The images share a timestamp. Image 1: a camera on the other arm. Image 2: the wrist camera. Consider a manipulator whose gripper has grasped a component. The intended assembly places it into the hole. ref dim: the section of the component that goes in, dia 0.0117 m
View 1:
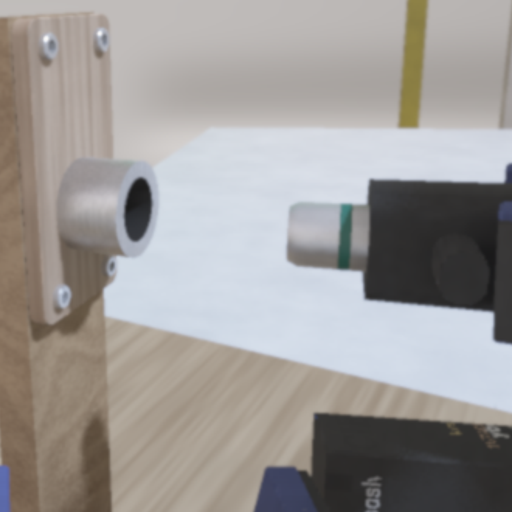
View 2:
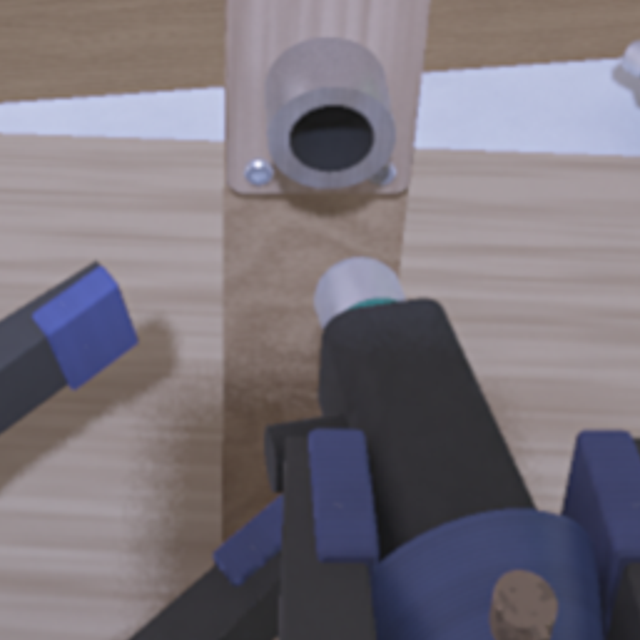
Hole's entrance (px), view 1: (138, 209)
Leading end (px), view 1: (288, 233)
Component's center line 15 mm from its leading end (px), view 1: (383, 239)
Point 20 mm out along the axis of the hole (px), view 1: (237, 220)
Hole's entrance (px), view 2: (331, 139)
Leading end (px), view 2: (352, 285)
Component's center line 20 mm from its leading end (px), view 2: (399, 405)
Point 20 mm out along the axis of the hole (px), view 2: (342, 228)
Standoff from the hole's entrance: 29.0 mm
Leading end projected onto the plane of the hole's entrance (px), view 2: (336, 147)
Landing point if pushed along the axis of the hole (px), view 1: (140, 216)
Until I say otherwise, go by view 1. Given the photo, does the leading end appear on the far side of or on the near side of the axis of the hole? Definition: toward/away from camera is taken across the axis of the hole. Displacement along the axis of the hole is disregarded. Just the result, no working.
Far side
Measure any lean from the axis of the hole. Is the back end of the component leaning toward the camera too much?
No
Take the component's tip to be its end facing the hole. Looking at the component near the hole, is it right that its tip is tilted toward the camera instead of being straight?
Yes
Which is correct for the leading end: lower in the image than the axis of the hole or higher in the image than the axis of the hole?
Lower
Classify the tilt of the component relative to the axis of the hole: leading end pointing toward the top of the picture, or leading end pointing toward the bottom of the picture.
Down
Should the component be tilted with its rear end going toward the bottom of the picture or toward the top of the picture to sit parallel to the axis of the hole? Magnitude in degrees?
3.0° down
